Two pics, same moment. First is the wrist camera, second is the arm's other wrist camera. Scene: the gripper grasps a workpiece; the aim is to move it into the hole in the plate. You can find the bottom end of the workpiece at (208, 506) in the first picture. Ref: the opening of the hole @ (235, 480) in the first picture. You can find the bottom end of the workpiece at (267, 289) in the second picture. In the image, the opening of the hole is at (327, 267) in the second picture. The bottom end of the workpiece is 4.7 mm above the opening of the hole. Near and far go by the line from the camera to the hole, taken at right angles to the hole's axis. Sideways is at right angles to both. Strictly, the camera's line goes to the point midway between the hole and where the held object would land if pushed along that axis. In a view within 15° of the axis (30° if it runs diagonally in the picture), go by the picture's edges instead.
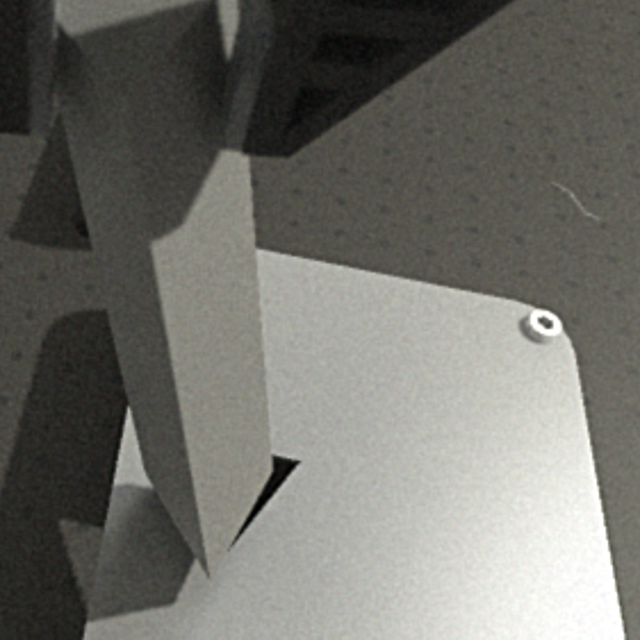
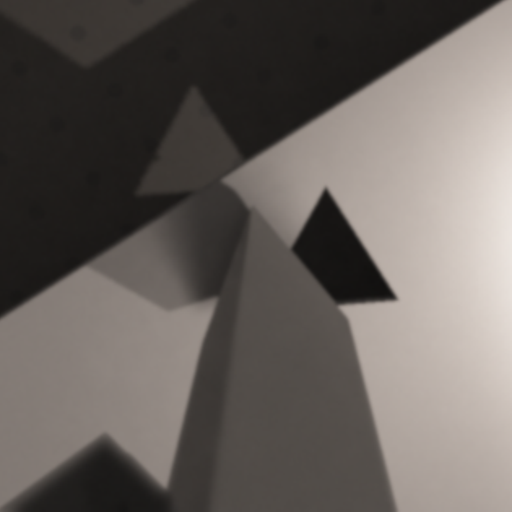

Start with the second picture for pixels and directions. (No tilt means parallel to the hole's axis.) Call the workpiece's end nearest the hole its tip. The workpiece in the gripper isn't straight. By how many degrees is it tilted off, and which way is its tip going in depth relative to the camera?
12.8°, tip away from the camera

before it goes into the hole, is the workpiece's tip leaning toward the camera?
no

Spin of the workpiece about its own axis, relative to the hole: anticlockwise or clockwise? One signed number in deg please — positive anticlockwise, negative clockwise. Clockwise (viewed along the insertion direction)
7.6

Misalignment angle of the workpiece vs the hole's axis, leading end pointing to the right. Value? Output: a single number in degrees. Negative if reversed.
3.9

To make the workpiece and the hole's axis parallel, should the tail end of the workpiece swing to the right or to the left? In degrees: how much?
3.9 deg right
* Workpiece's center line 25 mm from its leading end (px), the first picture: (194, 418)
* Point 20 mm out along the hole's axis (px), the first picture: (258, 415)
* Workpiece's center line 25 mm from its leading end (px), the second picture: (265, 346)
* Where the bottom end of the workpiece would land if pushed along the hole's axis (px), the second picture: (263, 274)
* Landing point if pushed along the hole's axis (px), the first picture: (204, 520)
